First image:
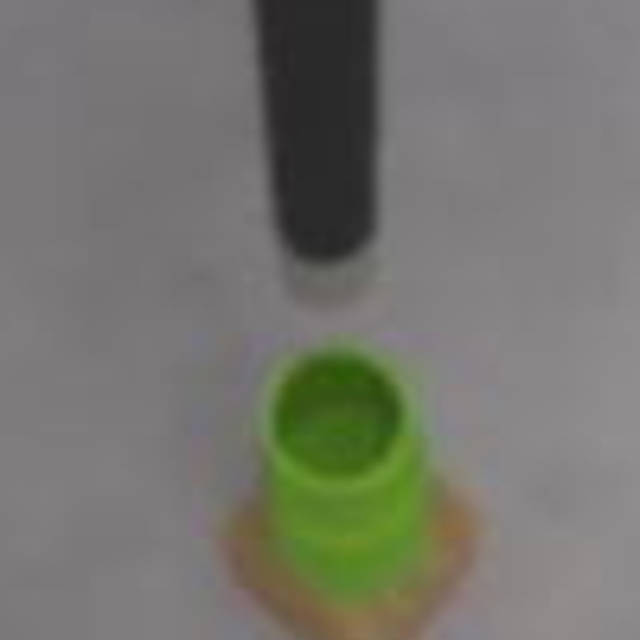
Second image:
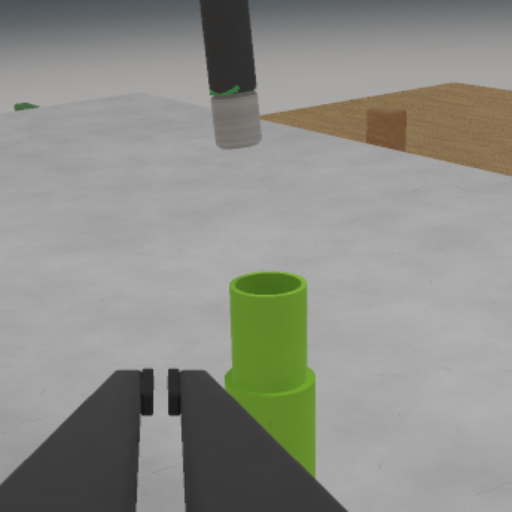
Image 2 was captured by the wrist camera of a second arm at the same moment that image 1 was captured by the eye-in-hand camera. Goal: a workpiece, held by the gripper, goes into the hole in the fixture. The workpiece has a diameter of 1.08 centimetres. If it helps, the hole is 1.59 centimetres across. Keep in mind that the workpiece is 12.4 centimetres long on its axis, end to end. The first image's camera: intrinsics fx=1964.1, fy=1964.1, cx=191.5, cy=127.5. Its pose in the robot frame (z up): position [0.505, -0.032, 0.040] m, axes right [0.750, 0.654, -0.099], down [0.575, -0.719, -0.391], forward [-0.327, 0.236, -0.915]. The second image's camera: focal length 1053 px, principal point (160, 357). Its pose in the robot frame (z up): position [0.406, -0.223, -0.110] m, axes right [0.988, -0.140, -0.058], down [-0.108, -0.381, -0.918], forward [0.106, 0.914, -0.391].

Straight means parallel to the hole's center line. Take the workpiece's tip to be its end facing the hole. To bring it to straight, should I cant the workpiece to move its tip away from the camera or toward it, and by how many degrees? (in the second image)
Tip away from the camera, 5°

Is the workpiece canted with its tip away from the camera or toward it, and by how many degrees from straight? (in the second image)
Tip toward the camera, 5°

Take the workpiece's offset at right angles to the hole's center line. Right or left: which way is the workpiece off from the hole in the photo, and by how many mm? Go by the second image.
Left, 6.0 mm

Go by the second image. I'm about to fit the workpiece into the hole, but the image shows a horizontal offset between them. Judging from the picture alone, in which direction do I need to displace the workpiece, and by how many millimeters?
Right, 6.0 mm.

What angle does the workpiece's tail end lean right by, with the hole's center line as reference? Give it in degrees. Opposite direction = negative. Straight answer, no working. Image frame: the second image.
-4

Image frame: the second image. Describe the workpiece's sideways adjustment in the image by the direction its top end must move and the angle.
Right, 4°

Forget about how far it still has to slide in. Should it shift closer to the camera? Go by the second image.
Yes
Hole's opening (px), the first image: (337, 416)
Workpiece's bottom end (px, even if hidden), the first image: (327, 269)
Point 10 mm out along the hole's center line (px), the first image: (334, 394)
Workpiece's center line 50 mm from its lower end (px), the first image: (316, 19)
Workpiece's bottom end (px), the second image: (239, 146)
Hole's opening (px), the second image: (268, 283)
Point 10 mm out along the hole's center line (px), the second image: (267, 243)
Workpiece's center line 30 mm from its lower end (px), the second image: (224, 11)
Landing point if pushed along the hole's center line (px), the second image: (243, 278)
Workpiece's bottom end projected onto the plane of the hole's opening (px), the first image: (337, 355)
